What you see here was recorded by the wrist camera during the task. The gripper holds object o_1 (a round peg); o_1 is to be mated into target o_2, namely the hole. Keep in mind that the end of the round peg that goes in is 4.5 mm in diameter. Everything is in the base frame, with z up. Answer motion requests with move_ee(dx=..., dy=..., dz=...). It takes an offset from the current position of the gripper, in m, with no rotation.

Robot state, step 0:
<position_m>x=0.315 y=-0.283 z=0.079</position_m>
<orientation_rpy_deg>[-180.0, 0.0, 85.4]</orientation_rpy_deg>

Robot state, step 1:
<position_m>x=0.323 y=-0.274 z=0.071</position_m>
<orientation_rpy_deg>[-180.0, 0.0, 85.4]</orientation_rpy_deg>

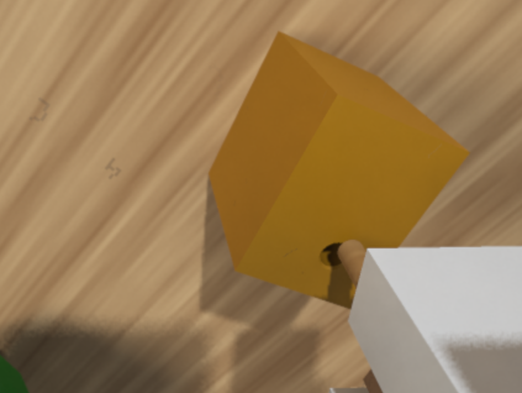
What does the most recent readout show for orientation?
[-180.0, 0.0, 85.4]

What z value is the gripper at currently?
0.071 m

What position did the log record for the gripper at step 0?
x=0.315 y=-0.283 z=0.079
